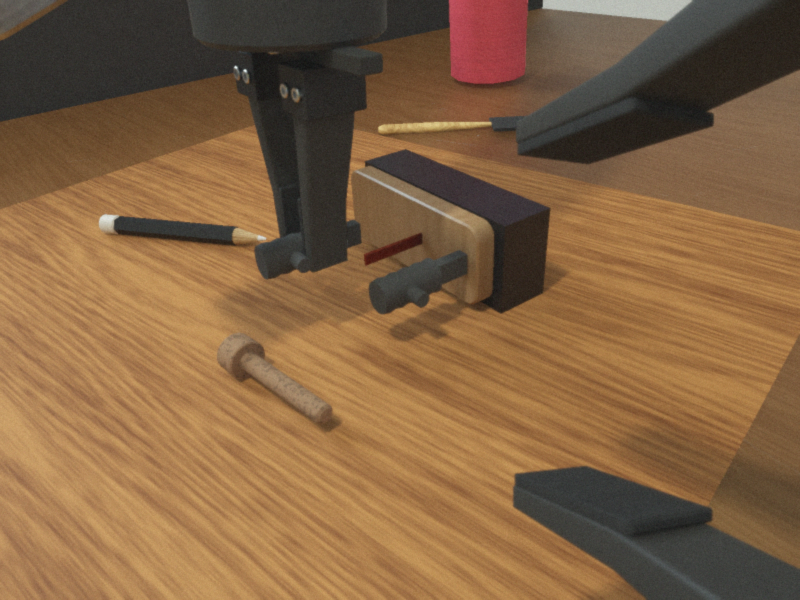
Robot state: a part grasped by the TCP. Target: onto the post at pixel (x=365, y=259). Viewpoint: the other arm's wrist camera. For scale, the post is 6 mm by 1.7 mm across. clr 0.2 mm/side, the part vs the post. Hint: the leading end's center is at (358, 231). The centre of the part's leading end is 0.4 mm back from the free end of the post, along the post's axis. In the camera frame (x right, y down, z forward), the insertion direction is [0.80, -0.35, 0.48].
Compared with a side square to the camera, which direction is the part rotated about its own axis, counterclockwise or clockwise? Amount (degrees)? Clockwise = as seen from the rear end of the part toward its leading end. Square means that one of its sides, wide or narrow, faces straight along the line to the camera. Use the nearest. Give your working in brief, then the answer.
Across its leading end, its midline runs from (357, 221) to (358, 241)
Square to the camera, that would run from (354, 220) to (361, 242)
So it's rolled about 29° clockwise
Answer: 29° clockwise
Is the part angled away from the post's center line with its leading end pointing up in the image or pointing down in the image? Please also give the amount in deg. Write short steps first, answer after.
Leading end at (358, 231)
30 mm back along its center line: (297, 251)
If it were straight, that would be at (298, 252)
The difference has a component of 1.7 px up in the image
At about 2.39 px/mm, that's 1.7 / 2.39 = 0.7 mm
Its rear end leans asin(0.7 / 30) = 1° that way, so its leading end points down in the image
Answer: 1° down
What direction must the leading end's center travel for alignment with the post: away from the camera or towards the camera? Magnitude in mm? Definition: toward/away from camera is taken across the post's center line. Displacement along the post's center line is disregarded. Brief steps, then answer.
Leading end at (358, 231), post at (365, 259)
Gap along the axis ≈ 0.4 mm
Pushed straight on, it lands at (358, 231)
Its miss has a component of 4.0 px towards the camera
Scale that way ≈ 1.03 px/mm
Offset = 4.0 / 1.03 = 3.9 mm
Answer: 3.9 mm away
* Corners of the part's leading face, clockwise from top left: (353, 218), (360, 223), (362, 243), (355, 239)
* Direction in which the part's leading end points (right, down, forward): [0.83, -0.33, 0.46]
